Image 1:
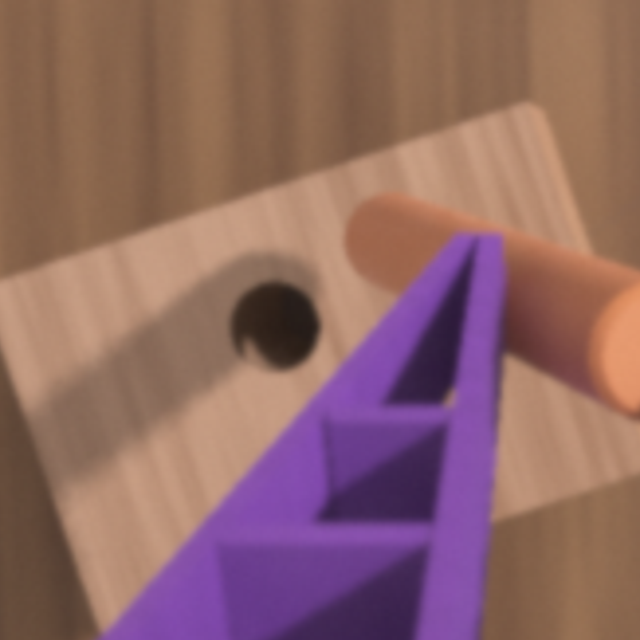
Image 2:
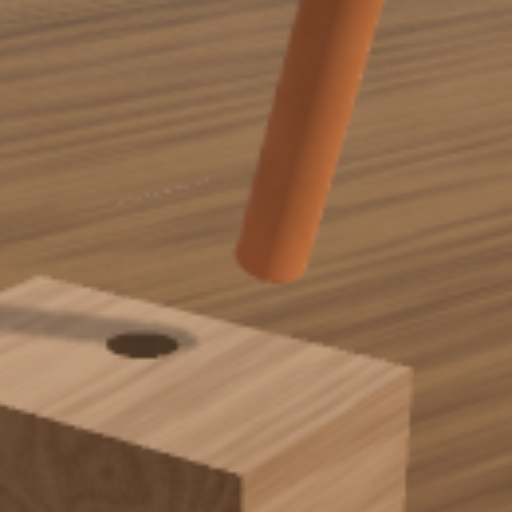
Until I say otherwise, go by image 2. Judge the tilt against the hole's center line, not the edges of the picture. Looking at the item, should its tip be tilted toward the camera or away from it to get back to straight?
toward

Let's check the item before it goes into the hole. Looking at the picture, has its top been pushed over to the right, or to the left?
Right

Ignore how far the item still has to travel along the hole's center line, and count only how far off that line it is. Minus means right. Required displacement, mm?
15.9 mm

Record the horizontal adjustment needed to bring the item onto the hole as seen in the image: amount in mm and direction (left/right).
15.9 mm left

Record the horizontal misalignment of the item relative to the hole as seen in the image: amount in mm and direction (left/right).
15.9 mm right

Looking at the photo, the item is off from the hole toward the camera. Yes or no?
Yes
